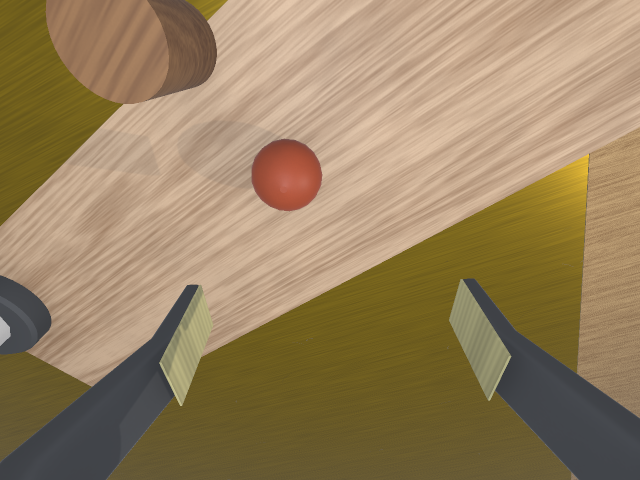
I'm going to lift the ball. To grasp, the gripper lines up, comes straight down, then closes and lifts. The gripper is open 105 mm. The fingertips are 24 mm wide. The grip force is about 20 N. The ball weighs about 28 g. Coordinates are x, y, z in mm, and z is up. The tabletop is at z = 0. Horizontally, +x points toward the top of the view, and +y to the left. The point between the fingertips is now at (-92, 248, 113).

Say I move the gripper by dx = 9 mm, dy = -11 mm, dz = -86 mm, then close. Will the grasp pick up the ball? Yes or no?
No

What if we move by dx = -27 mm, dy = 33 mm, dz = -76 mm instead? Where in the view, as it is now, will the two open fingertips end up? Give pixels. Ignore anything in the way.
(203, 255) and (355, 252)

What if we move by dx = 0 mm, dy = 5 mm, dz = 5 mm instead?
(192, 313) and (446, 308)

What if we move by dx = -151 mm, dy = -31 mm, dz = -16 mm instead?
(297, 439) and (440, 437)

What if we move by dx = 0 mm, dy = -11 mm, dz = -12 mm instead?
(240, 286) and (468, 281)

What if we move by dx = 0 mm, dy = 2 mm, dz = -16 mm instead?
(213, 281) and (435, 276)

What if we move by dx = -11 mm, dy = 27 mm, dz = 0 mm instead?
(151, 324) and (386, 319)

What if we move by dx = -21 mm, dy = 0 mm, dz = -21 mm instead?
(228, 307) and (429, 302)

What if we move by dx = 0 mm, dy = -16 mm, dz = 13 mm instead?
(238, 329) and (509, 324)
